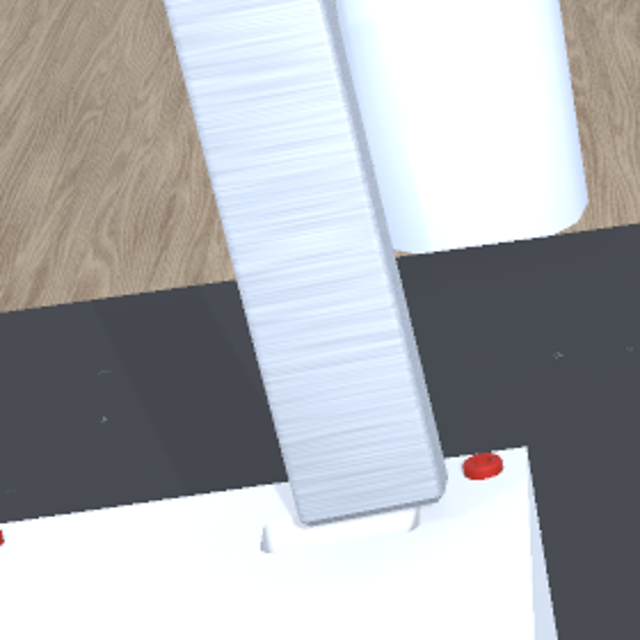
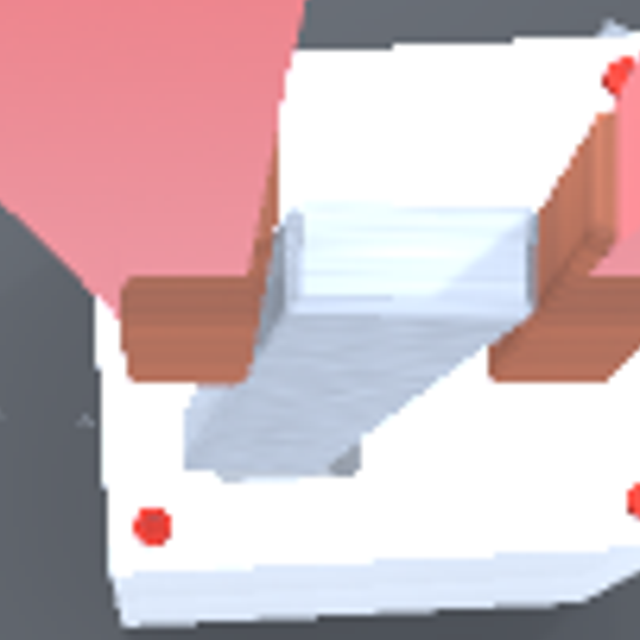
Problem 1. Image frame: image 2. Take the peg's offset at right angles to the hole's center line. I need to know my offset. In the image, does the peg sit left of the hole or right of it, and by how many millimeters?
Left of it, 4.6 mm
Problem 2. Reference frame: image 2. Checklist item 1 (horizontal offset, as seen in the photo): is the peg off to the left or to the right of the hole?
Left
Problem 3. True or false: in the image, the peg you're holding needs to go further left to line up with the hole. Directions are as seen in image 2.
False
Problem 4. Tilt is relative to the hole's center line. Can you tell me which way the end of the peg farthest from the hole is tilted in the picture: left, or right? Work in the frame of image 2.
Right
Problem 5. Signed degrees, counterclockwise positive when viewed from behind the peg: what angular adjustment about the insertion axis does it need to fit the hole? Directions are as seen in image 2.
+3
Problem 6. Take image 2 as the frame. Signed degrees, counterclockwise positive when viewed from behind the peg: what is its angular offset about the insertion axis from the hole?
-3
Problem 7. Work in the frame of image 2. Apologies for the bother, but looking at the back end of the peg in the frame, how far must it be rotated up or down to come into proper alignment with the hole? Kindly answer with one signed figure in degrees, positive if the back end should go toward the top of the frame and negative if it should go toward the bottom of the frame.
+5°
